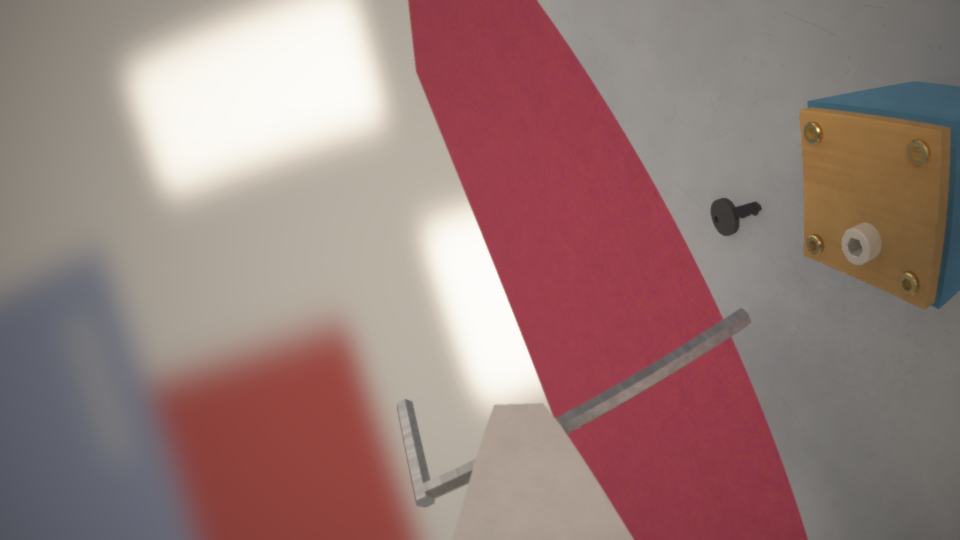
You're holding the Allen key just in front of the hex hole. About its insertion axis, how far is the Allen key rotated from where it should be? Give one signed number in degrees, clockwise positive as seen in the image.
+10.5°
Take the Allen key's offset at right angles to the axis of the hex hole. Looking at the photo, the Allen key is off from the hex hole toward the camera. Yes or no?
No
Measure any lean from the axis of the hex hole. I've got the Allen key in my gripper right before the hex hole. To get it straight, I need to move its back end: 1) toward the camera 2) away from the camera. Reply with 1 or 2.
1
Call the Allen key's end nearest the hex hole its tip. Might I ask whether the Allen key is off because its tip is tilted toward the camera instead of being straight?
Yes
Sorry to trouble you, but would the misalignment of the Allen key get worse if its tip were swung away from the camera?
No
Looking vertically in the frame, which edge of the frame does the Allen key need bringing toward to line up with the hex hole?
The top edge
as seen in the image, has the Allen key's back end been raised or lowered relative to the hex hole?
it's been lowered.
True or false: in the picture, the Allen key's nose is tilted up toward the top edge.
True
